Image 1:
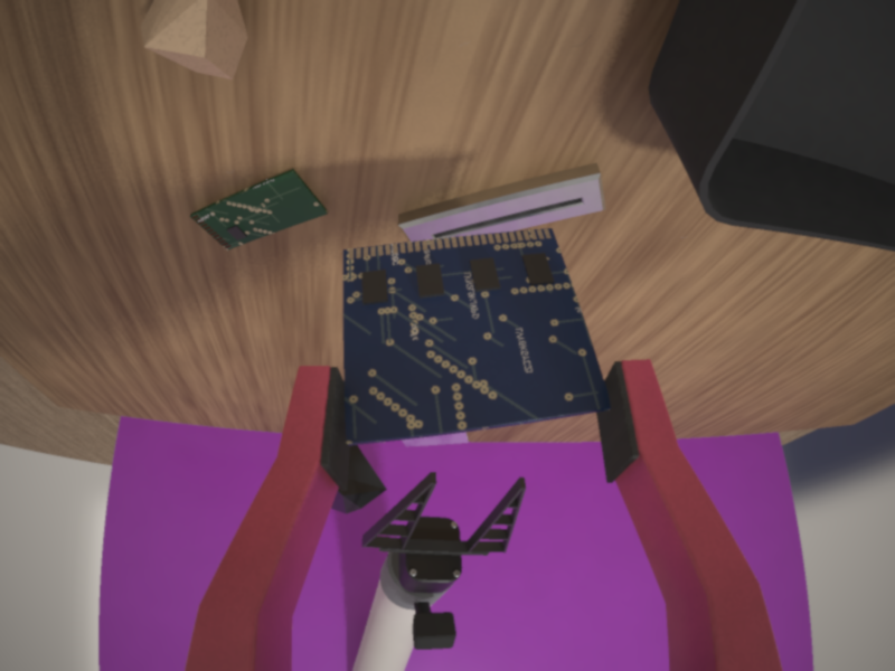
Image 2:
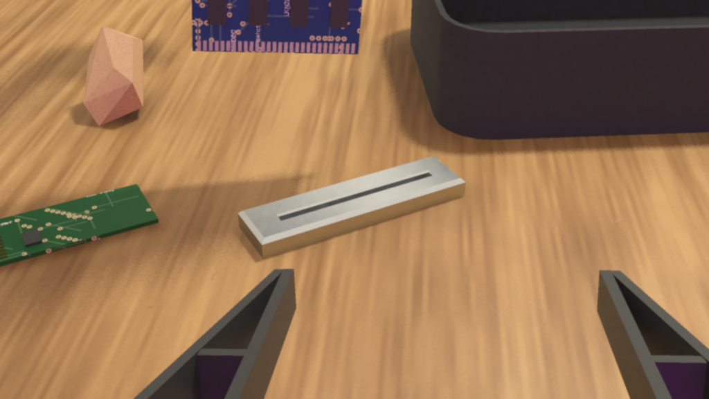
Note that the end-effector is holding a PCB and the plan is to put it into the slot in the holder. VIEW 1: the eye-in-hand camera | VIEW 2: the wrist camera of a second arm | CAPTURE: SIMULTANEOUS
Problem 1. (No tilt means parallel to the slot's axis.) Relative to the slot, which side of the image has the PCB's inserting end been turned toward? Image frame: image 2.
Left

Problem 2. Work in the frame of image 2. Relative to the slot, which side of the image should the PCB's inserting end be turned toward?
Right

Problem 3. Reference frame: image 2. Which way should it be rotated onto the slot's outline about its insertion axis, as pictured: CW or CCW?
CCW

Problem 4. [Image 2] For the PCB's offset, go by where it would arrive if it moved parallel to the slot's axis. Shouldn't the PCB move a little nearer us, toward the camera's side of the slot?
Yes

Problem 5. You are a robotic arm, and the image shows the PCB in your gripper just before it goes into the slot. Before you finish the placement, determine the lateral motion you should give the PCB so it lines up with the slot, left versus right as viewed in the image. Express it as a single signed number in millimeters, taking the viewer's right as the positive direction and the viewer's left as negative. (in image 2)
+27.3 mm

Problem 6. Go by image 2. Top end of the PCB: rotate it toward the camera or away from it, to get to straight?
Toward

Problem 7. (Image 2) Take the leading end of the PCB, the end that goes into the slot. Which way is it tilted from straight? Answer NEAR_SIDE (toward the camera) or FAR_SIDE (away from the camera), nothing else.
NEAR_SIDE

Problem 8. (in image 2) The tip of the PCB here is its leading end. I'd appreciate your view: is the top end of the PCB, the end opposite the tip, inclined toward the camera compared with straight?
No
